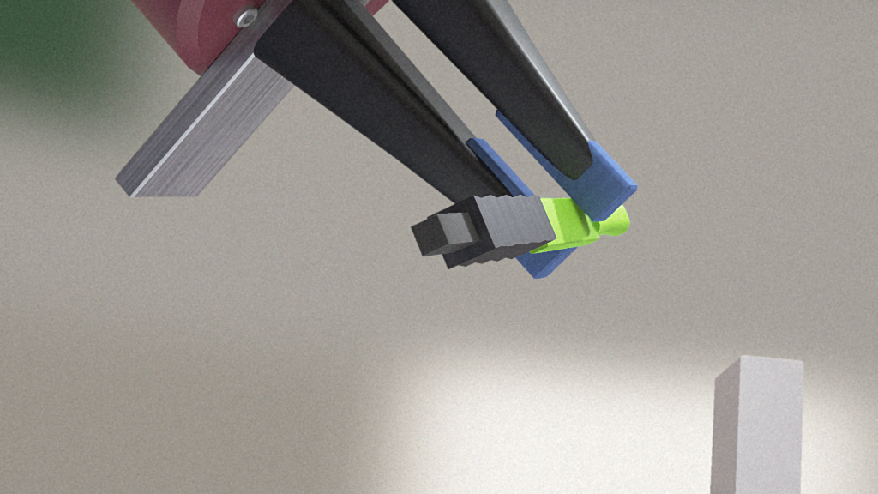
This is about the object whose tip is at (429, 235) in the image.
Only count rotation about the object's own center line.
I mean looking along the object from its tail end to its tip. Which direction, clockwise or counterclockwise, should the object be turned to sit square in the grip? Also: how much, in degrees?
20° clockwise
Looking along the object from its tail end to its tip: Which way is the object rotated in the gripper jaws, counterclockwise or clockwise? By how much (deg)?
20° counterclockwise
